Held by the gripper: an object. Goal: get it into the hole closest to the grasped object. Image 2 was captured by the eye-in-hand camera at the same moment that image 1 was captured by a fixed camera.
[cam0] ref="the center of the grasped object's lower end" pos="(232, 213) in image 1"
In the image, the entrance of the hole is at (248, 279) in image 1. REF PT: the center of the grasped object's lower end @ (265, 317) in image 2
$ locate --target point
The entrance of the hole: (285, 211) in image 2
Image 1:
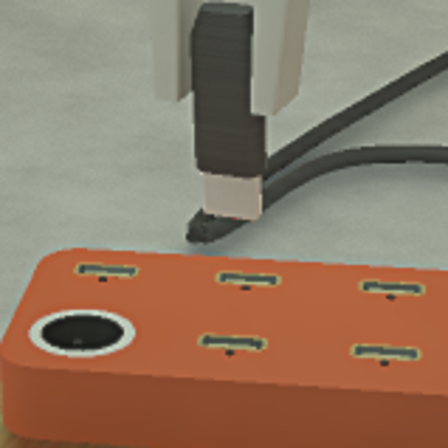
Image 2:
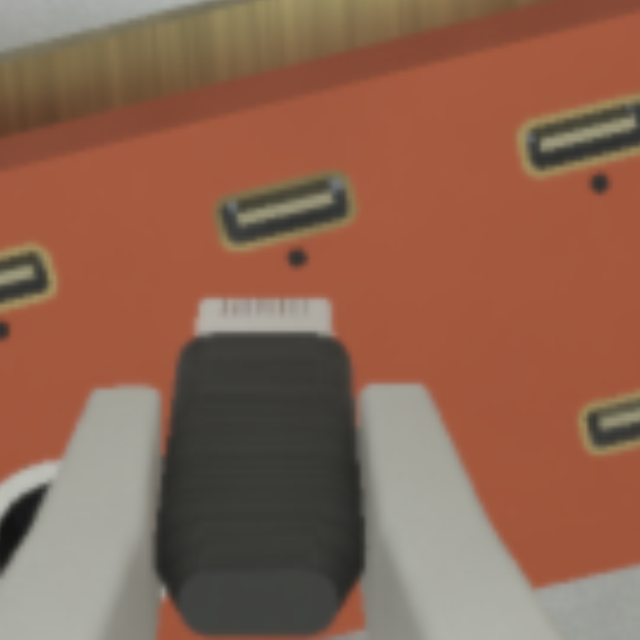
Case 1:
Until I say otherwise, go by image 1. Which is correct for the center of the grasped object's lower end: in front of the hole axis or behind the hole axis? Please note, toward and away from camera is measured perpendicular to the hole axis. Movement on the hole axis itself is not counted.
in front
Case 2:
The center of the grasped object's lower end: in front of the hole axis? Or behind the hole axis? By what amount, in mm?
in front, 4.2 mm
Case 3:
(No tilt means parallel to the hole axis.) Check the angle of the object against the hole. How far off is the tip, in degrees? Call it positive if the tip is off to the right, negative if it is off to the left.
+3°
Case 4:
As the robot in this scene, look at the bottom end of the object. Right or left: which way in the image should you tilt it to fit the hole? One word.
left
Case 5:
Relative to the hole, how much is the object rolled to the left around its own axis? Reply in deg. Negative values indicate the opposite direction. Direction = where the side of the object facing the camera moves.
+14
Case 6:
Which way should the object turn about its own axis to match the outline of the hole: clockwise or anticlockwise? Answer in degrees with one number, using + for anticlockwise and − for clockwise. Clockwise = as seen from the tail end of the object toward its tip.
+14
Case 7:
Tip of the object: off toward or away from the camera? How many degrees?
Away, 5°
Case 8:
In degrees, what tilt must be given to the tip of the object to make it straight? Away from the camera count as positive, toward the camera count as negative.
-5°
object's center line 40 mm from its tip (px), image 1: (227, 34)
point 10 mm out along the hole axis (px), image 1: (249, 236)
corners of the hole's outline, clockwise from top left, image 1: (220, 273), (277, 276), (276, 285), (218, 281)
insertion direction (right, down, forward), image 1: [0.00, 0.84, 0.54]
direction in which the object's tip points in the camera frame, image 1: [0.05, 0.80, 0.60]
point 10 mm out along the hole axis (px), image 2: (286, 240)
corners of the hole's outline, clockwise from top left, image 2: (218, 205), (340, 174), (351, 216), (229, 246)
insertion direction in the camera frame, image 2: [-0.02, -0.30, 0.95]
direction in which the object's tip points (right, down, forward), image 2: [-0.01, -0.39, 0.92]
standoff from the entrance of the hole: 17.1 mm
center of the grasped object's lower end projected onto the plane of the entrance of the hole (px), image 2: (264, 260)
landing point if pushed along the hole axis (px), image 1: (230, 286)
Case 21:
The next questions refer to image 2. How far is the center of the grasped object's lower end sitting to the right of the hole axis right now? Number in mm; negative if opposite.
-2.3
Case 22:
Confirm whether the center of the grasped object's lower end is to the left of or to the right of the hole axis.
left
